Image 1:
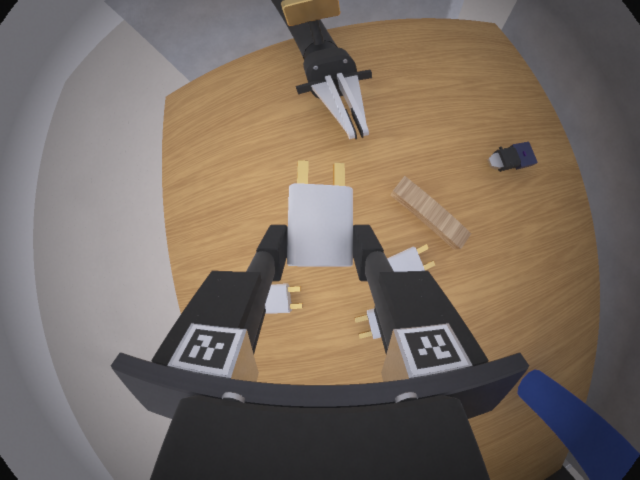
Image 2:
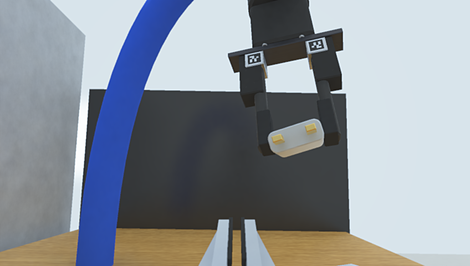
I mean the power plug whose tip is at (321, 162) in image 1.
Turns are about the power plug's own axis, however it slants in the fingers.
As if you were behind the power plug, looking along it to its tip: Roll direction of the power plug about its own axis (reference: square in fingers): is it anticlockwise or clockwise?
Clockwise
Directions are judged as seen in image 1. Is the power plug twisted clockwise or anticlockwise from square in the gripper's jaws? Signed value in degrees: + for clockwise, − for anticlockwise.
8
